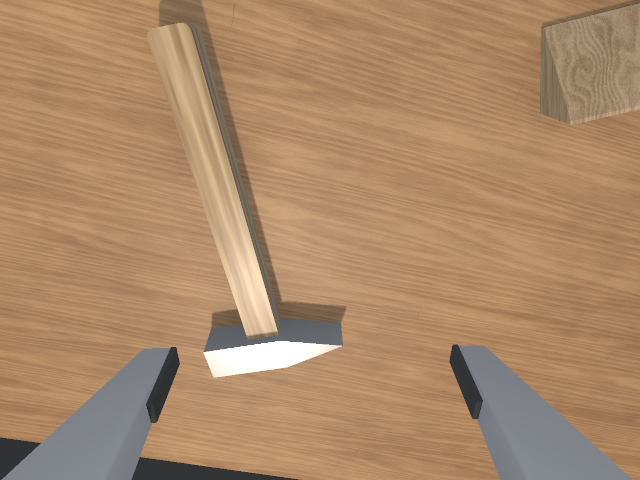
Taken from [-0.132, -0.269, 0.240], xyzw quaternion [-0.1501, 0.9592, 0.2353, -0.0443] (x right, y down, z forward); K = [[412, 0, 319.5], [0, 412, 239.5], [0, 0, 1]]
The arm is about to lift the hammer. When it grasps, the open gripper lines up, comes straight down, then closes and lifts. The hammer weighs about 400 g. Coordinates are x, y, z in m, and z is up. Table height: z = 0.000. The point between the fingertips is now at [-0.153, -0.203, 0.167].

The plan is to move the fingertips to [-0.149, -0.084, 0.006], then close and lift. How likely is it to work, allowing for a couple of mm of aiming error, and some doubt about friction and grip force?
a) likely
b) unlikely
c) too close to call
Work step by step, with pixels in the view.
Open fingertips: [210, 313] and [301, 313]
Their height above the table: 0.006 m
Way in: clear.
The fingers overlap it by 0.012 m from their tips.
Width at the pads: 0.023 m
Once gripped, the pads press on it about 10° from head-on.
Weight: about 400 g
Center of mass: [259, 331], 0.011 m horizontally from the middle of where it's gripped
The pads can hold that.
Answer: a
